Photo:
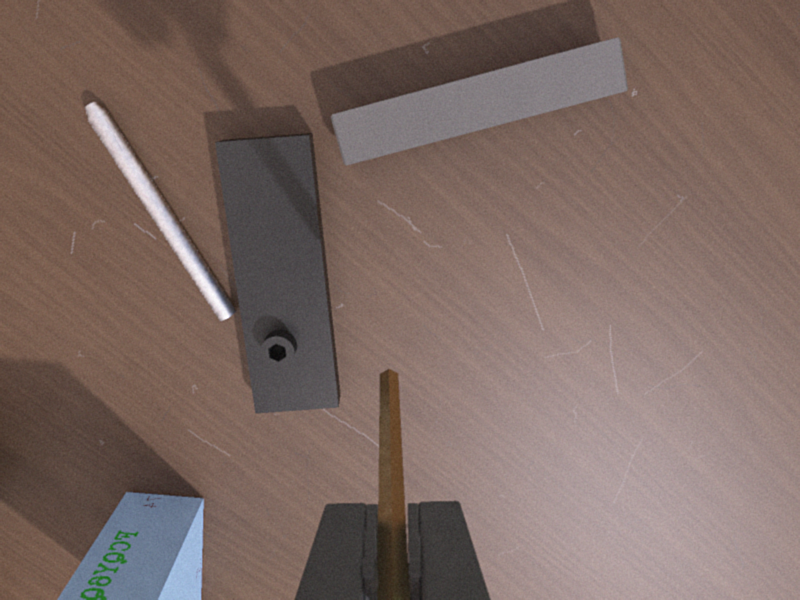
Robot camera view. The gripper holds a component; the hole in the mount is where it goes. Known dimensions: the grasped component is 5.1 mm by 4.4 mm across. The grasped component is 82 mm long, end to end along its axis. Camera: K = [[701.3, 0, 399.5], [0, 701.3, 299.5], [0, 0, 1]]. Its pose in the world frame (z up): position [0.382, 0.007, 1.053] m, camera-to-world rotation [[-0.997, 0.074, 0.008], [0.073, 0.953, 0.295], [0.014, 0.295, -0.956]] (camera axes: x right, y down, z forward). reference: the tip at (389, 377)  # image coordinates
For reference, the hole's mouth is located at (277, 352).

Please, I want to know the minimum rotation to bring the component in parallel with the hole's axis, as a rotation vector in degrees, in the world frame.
[0, 1, 0]
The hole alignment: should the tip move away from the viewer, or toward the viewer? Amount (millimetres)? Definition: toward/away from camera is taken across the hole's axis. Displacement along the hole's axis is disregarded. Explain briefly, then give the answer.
Tip at (389, 377), hole at (277, 352)
Gap along the axis ≈ 29.7 mm
Pushed straight in, it lands at (389, 334)
Its miss has a component of 40.6 px toward the viewer
Scale that way ≈ 3.38 px/mm
Offset = 40.6 / 3.38 = 12.0 mm
Answer: 12.0 mm away
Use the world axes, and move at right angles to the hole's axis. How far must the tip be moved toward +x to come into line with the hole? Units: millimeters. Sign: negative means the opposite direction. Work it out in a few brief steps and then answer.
Move to the right ≈ -29.1 mm, along [-0.95, 0.30, 0.00]
Move away from the viewer ≈ 12.0 mm, along [0.30, 0.95, 0.00]
x: -29.1 × -0.95 + 12.0 × 0.3 = 31.2 mm
Answer: 31.2
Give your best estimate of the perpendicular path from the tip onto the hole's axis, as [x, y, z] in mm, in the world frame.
[31.4, 2.8, 0.0]
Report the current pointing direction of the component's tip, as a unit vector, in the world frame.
[0.01, 0.00, -1.00]
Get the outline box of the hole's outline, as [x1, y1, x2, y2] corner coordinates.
[268, 343, 286, 361]
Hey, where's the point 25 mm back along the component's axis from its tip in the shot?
(390, 427)
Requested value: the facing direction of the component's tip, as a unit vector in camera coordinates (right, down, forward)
[-0.02, -0.30, 0.95]
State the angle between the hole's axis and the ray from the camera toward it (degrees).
23
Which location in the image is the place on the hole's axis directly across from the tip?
(258, 398)
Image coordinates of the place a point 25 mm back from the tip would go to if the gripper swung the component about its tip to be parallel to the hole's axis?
(389, 427)
